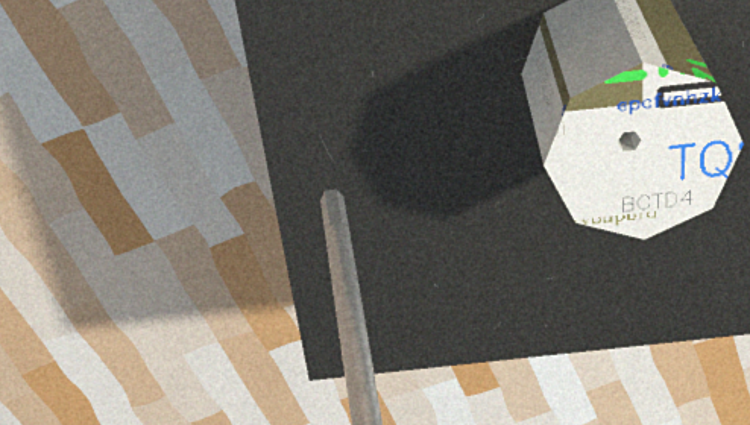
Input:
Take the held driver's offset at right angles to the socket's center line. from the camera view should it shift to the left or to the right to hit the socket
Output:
to the right

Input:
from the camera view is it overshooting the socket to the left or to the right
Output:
to the left

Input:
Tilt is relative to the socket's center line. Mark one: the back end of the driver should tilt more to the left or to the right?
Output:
left
